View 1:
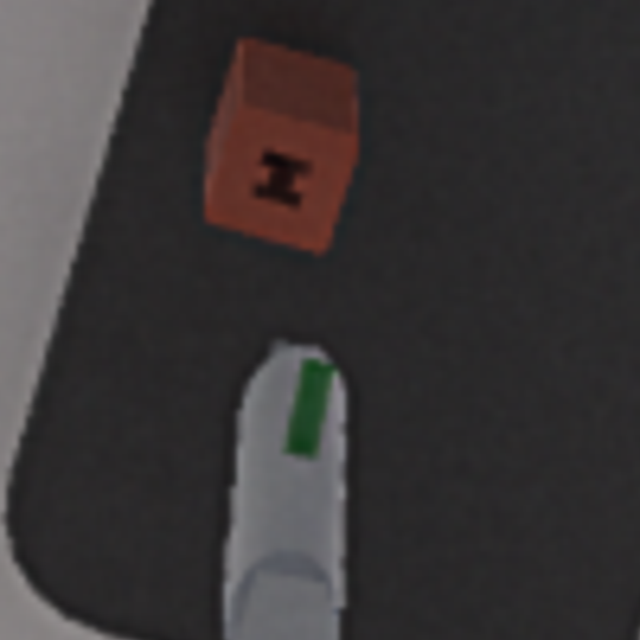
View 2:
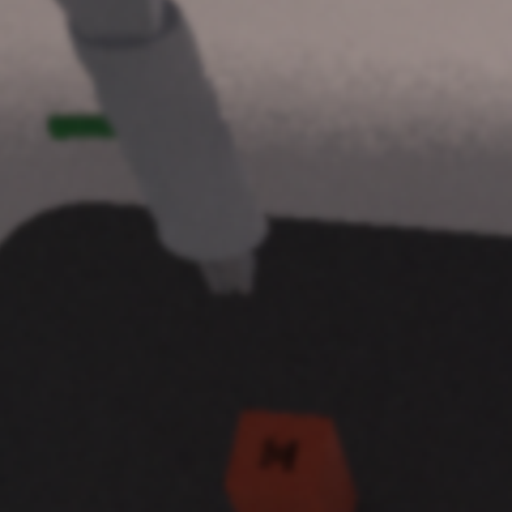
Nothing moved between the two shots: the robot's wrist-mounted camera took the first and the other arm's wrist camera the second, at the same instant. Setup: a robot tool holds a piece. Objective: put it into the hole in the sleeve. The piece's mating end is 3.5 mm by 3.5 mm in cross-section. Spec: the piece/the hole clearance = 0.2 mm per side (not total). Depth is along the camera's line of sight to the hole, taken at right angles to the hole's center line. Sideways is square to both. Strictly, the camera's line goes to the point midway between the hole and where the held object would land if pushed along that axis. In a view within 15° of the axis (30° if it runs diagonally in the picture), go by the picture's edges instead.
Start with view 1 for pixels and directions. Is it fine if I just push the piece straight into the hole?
No. Roll the piece 6° clockwise, as seen from its tail end. Shift the piece 1.0 mm left and 1.9 mm closer to the camera. Then push it straight in.
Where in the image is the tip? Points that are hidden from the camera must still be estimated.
[295, 362]
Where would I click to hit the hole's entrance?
[281, 179]
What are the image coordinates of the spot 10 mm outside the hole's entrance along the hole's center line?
[281, 226]
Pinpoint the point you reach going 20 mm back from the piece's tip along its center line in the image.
[288, 489]
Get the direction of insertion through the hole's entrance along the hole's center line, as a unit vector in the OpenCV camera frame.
[0.01, -0.27, 0.96]
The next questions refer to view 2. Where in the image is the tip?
[237, 284]
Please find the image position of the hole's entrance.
[278, 454]
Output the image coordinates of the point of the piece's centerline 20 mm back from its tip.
[181, 154]
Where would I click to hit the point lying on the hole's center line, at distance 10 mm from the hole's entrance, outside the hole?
[260, 406]
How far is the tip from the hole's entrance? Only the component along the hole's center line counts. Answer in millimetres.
29.9 mm
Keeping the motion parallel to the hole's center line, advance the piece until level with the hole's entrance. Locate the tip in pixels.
[296, 443]
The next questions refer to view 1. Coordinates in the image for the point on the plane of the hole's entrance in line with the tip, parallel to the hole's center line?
[294, 203]
